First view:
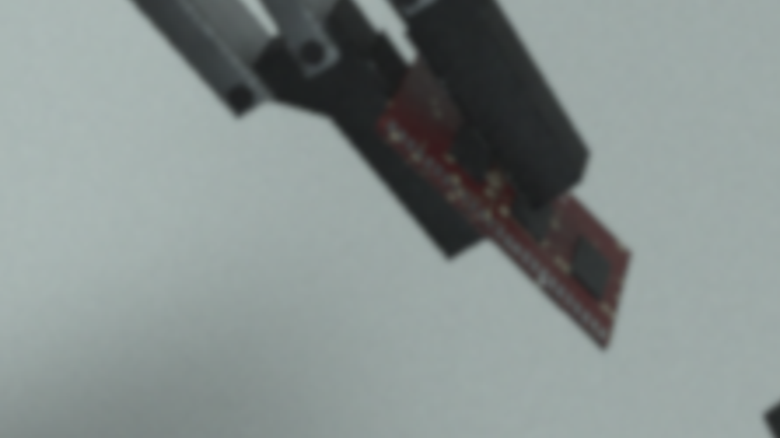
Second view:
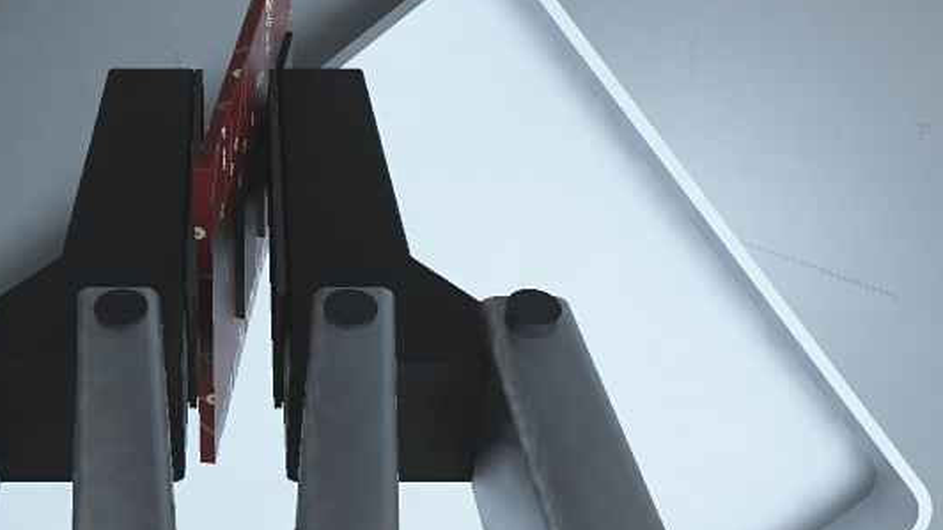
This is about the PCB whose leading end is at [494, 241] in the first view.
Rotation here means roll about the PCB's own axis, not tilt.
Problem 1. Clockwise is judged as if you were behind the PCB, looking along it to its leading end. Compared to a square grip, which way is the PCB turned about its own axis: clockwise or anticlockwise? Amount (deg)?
10 degrees clockwise
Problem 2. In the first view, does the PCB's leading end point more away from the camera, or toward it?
Toward
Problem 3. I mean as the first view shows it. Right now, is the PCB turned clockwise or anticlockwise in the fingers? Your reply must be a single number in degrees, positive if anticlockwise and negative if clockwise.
10
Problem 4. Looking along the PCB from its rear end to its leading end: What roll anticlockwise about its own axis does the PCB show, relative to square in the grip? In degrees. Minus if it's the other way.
-10
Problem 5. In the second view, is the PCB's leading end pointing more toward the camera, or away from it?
Away
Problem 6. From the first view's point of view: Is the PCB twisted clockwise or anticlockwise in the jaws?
Anticlockwise
